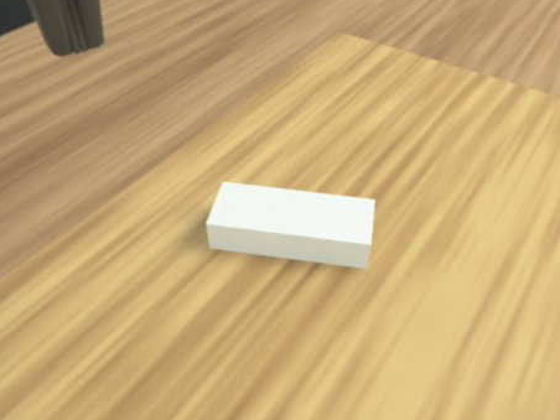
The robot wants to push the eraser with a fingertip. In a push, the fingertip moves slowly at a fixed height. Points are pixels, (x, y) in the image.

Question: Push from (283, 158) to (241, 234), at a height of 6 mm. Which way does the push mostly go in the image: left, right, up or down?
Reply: down

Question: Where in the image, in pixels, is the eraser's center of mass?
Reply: (292, 223)

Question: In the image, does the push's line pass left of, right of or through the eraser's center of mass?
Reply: Left of it

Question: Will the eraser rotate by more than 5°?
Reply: Yes
